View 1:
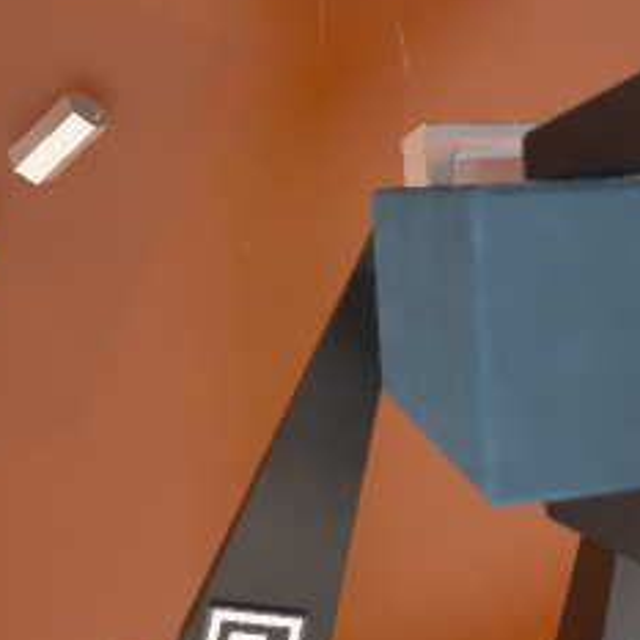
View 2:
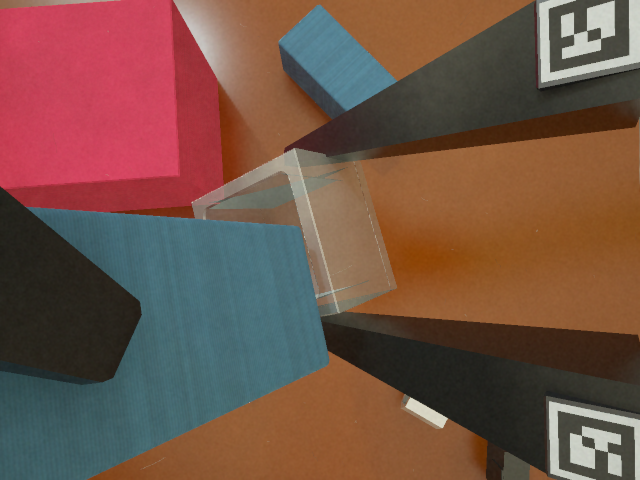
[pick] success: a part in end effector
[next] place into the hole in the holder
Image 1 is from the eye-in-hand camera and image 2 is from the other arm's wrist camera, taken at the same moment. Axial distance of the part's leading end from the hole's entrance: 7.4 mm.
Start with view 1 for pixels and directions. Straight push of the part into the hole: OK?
Not yet. Tilt the part's back end 4.5° to the left, pivoting on its leading end. Shift the part 16 mm to the right and 6 mm toward the top of the picture. Then slide it straight in.
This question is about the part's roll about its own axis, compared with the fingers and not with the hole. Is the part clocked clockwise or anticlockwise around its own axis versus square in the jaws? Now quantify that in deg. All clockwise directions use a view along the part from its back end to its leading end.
0.2° anticlockwise
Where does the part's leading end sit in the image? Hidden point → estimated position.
(478, 286)
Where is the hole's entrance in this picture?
(557, 247)
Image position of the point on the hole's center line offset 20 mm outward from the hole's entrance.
(585, 250)
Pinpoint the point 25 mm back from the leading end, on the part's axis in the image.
(518, 299)
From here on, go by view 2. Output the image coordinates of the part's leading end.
(265, 305)
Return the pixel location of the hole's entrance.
(255, 250)
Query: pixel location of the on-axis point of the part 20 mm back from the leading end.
(206, 316)
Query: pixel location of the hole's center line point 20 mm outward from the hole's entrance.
(201, 257)
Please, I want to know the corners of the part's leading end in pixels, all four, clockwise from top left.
(214, 261), (299, 230), (328, 360), (234, 372)
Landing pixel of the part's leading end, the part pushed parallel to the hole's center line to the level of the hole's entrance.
(282, 299)
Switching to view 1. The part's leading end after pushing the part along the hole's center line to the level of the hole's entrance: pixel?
(471, 283)
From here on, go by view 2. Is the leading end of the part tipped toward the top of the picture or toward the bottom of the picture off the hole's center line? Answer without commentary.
Down
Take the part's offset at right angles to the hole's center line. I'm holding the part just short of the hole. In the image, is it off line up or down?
down
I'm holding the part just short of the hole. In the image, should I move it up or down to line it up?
up
